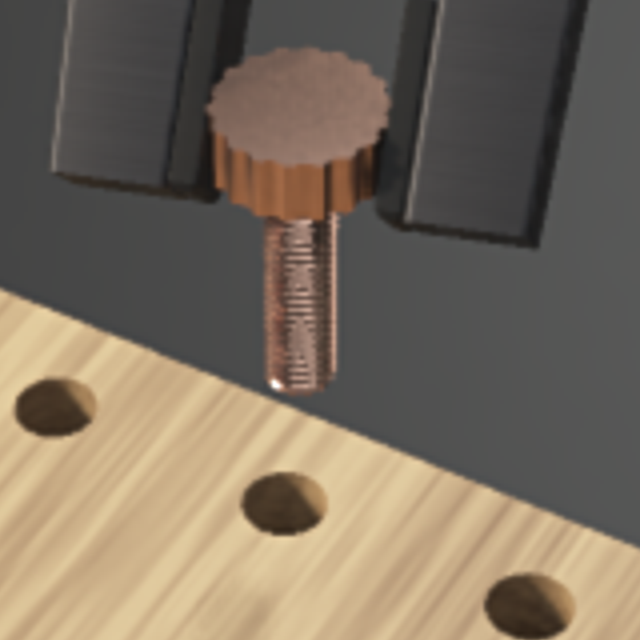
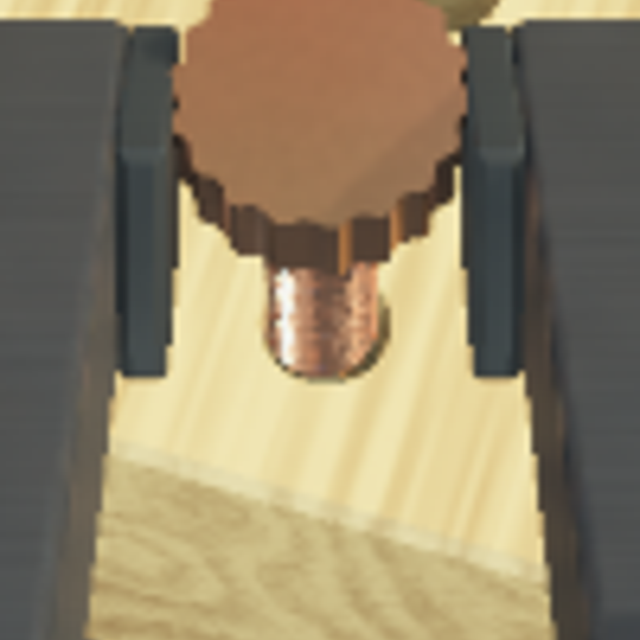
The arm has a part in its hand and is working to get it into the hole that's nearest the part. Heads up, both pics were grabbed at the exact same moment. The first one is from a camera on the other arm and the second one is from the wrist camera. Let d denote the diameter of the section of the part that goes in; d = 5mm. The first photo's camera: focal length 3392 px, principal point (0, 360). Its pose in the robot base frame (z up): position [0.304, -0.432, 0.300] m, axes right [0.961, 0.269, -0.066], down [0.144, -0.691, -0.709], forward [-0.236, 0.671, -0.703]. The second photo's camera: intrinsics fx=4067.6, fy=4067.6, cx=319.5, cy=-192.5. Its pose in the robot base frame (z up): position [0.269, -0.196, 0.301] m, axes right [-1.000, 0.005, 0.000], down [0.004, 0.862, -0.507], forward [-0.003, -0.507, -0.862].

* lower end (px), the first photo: (299, 371)
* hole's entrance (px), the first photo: (284, 503)
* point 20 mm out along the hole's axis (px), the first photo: (282, 299)
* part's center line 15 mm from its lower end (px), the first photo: (299, 211)
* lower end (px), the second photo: (321, 329)
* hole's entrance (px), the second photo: (325, 323)
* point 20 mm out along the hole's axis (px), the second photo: (326, 138)
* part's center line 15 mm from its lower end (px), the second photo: (320, 187)
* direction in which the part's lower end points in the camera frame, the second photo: [0.00, 0.50, 0.86]
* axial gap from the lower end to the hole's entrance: 9 mm
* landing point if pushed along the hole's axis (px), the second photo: (321, 407)
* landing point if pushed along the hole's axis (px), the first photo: (300, 462)

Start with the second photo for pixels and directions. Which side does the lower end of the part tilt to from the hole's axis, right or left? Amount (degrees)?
0°

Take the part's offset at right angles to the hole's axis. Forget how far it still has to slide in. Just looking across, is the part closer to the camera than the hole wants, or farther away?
closer

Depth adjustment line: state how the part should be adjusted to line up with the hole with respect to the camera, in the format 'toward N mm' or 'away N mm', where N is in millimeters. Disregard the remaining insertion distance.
away 4 mm

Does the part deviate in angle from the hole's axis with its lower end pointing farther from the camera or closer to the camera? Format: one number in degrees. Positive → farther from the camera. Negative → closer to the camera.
0

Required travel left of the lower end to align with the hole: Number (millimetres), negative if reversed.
0
